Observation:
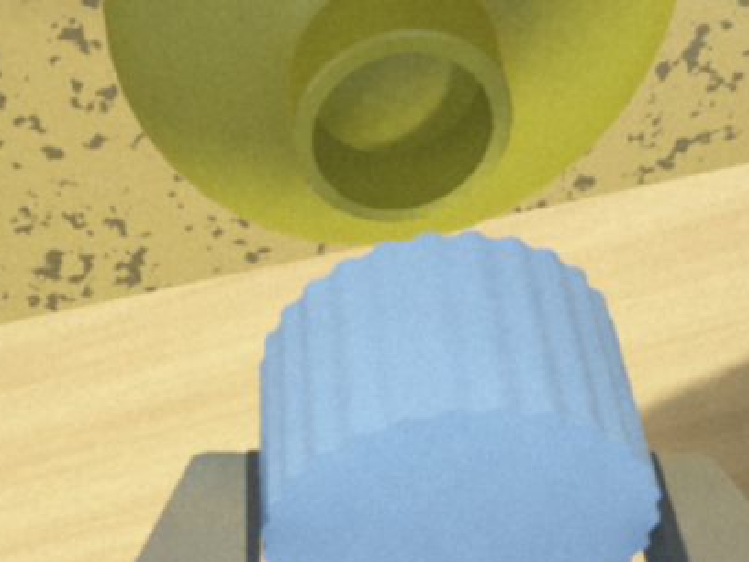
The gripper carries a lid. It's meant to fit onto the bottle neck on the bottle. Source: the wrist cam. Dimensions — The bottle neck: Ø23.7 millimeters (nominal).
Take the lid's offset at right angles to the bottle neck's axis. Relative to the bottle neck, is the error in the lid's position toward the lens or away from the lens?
Toward the lens
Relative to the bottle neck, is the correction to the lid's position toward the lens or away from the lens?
Away from the lens
